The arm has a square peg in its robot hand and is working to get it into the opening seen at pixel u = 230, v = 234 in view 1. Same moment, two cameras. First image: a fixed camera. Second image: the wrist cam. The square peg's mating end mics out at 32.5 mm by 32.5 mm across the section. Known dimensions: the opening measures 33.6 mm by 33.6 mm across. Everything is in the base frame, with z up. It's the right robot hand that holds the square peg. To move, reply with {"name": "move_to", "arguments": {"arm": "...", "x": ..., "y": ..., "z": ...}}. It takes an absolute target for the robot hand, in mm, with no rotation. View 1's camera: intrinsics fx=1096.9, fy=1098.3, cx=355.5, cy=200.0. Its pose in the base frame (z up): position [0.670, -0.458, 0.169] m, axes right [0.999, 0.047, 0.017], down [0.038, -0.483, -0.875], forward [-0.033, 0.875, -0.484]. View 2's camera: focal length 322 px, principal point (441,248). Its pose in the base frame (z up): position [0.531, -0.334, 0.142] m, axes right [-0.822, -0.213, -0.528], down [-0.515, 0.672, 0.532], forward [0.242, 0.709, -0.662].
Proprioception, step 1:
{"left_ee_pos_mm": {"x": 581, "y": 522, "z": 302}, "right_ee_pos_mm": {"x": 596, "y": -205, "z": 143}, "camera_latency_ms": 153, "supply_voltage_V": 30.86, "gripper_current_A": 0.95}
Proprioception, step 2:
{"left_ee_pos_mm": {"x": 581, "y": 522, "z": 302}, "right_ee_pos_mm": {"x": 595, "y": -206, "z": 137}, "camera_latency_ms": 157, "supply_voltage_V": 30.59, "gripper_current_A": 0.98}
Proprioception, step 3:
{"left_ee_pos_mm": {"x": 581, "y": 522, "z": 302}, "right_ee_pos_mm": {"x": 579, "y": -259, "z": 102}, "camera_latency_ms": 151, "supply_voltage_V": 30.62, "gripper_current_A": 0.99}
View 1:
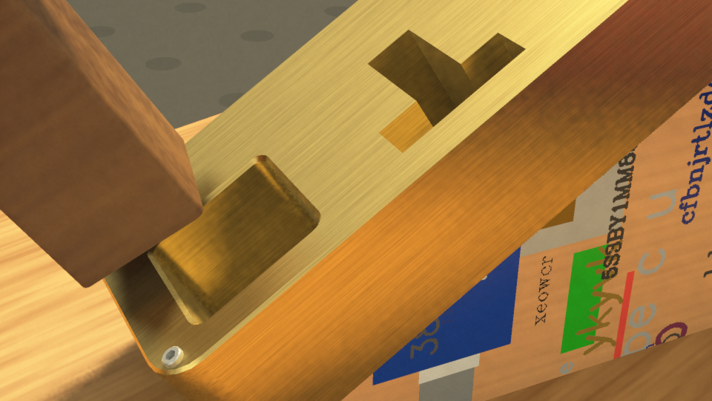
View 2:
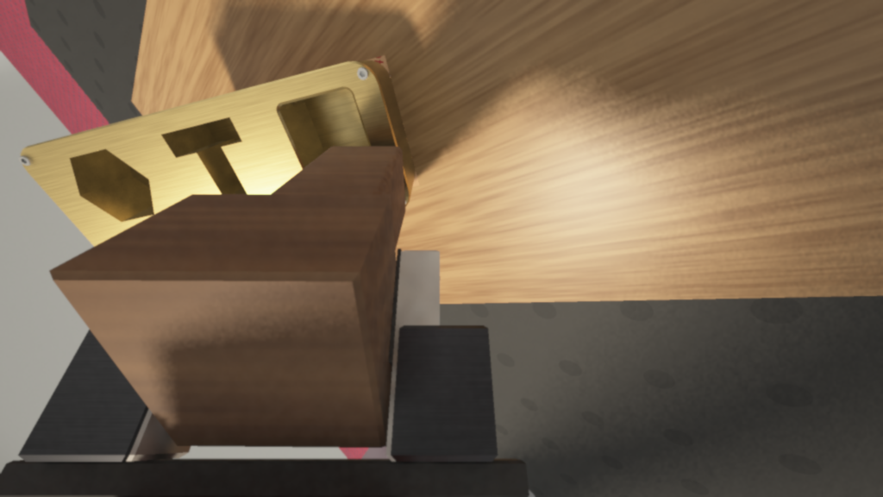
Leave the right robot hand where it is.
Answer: {"name": "move_to", "arguments": {"arm": "right", "x": 579, "y": -259, "z": 102}}

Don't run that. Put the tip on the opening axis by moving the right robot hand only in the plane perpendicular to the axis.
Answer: {"name": "move_to", "arguments": {"arm": "right", "x": 600, "y": -273, "z": 109}}

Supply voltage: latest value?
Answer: 30.62 V
